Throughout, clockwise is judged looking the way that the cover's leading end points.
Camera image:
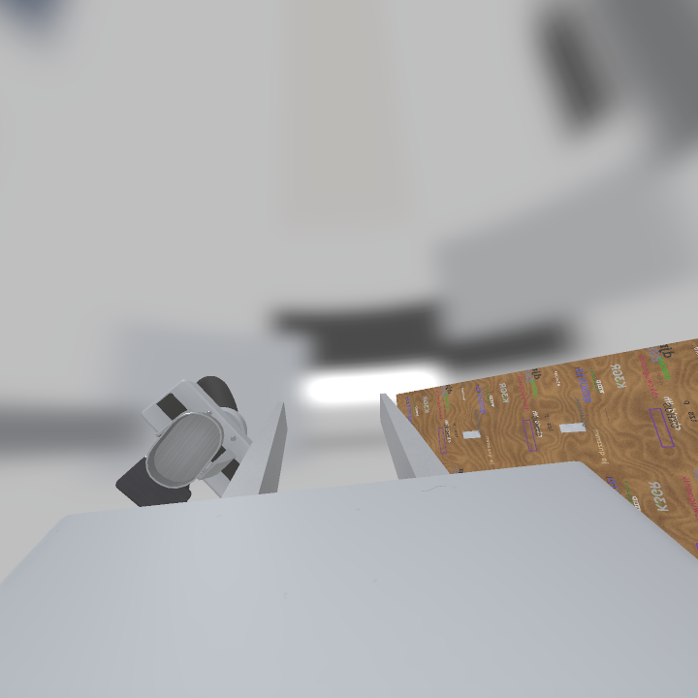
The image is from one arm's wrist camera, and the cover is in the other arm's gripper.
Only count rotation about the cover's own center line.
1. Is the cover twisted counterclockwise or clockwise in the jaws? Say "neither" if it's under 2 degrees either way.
clockwise
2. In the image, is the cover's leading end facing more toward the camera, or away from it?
toward
